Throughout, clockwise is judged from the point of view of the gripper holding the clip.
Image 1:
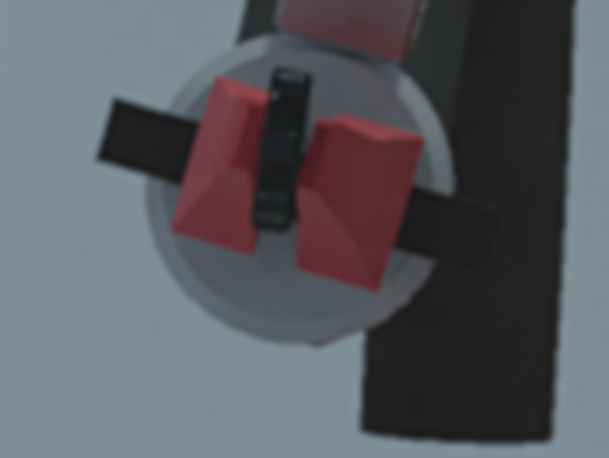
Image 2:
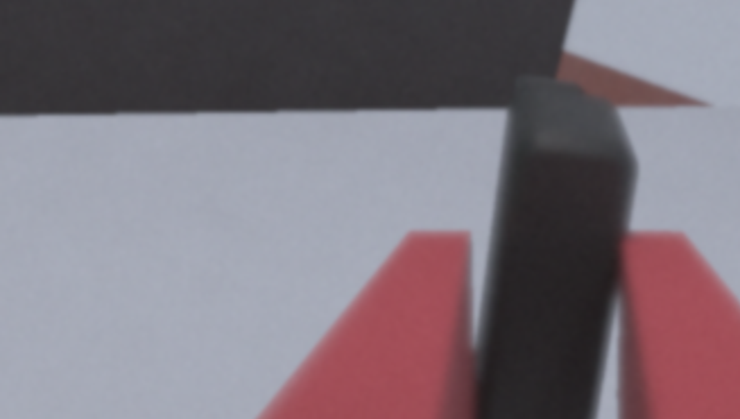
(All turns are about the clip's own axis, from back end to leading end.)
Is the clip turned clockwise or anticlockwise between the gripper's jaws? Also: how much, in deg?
Clockwise, 8 degrees
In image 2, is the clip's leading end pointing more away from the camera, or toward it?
Away
